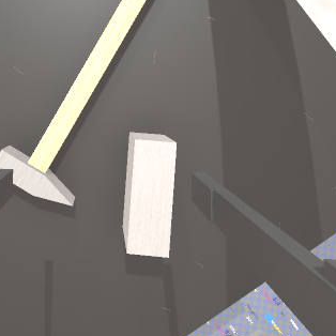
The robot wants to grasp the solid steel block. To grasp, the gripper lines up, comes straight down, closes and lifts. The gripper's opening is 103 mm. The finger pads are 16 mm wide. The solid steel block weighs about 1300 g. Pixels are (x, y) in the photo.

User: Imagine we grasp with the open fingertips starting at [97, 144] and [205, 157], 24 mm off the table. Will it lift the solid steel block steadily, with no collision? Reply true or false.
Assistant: false
